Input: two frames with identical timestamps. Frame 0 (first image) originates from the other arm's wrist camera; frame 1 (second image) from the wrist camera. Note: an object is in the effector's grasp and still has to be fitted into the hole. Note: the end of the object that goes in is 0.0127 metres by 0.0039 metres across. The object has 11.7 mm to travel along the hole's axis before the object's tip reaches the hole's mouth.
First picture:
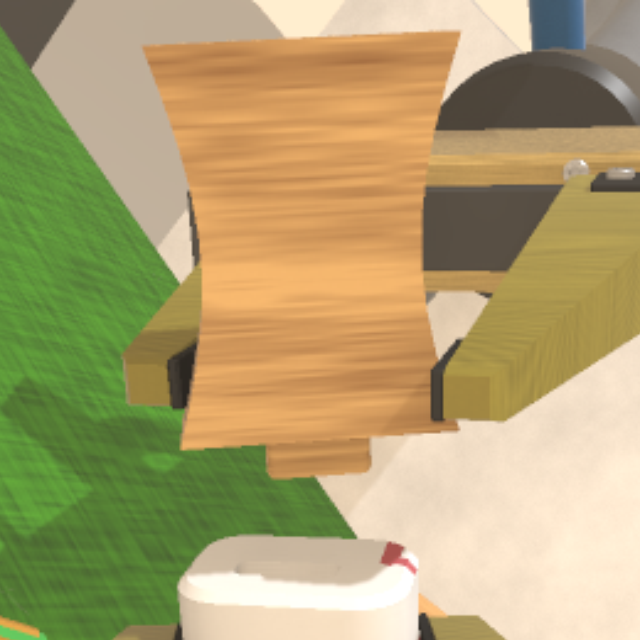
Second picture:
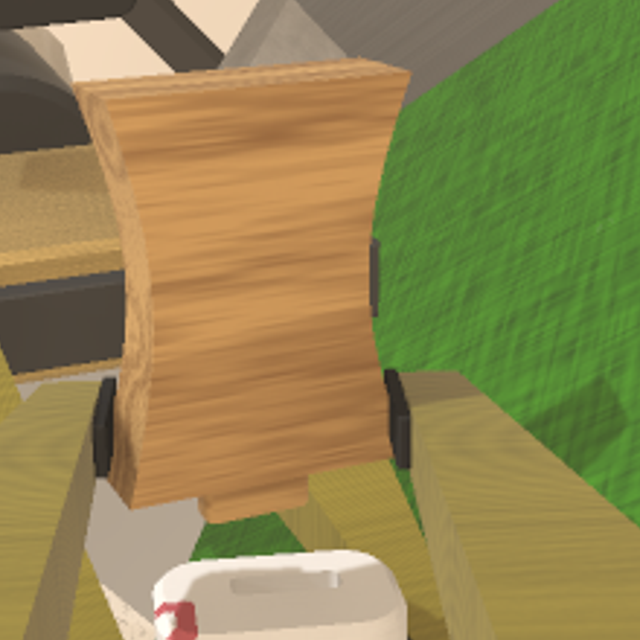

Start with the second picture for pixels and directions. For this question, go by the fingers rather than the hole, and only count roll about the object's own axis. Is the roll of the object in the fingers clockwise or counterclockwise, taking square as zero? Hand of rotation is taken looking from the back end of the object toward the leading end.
counterclockwise
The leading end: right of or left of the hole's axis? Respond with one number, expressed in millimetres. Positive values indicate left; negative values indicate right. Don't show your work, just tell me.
3.5
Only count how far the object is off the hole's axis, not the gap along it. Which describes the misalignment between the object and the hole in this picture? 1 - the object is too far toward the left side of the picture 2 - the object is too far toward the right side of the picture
1
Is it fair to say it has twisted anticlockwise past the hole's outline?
Yes
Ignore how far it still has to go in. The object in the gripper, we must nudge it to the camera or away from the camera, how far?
Away from the camera, 4.0 mm.
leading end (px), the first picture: x=319, y=471
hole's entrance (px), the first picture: x=287, y=569
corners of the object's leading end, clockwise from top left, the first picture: x=269, y=469, x=366, y=463, x=369, y=472, x=270, y=479
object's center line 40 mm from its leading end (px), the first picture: x=302, y=122
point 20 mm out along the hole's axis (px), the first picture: x=277, y=413
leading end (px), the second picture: x=254, y=508
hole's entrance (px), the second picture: x=285, y=582
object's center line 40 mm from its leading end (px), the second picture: x=244, y=159
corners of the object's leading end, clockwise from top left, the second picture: x=198, y=512, x=296, y=492, x=309, y=504, x=210, y=525
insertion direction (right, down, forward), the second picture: [0.02, 0.94, 0.35]
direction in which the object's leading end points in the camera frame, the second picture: [0.02, 0.94, 0.35]
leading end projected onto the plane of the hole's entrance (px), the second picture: x=256, y=599
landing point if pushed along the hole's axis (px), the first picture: x=323, y=559
